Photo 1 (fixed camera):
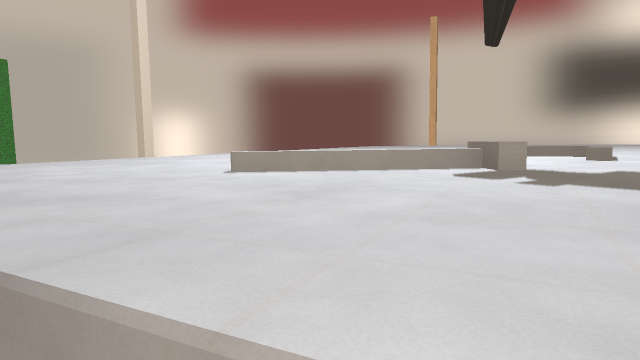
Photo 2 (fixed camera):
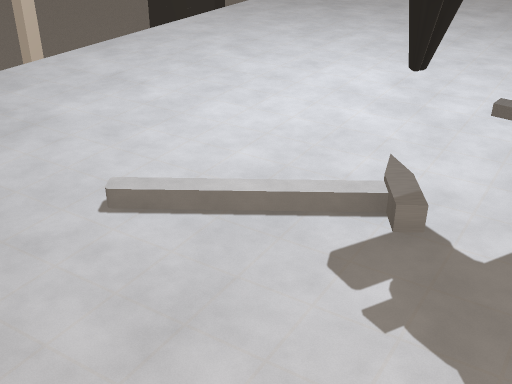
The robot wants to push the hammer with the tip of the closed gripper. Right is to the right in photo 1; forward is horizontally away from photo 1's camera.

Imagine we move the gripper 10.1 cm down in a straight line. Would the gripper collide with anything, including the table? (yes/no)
yes
